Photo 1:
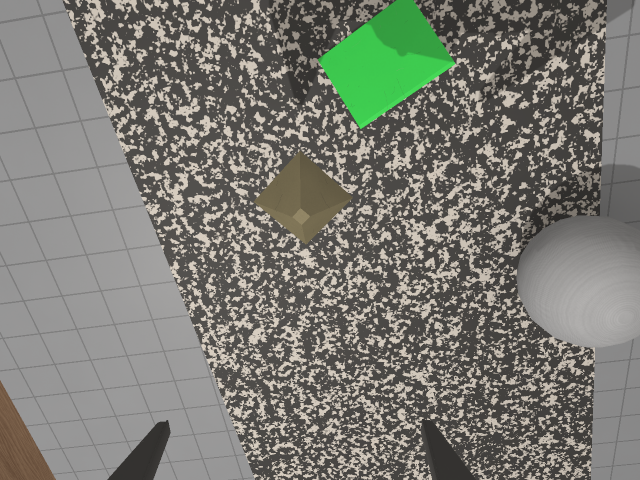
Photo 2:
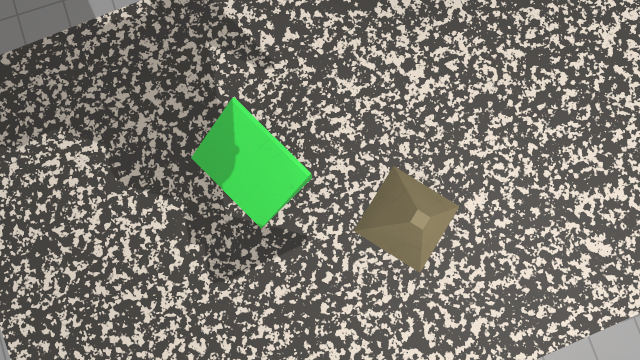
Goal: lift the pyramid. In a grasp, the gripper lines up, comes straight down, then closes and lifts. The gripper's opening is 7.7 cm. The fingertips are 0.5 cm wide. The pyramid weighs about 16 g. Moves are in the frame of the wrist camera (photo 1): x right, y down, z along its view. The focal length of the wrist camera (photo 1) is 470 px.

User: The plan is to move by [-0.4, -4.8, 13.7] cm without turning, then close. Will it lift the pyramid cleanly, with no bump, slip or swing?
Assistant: No.

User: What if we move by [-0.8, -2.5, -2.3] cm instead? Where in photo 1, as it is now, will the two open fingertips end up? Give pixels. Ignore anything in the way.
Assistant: [109, 364] and [408, 362]

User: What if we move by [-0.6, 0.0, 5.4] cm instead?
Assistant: [196, 375] and [379, 374]
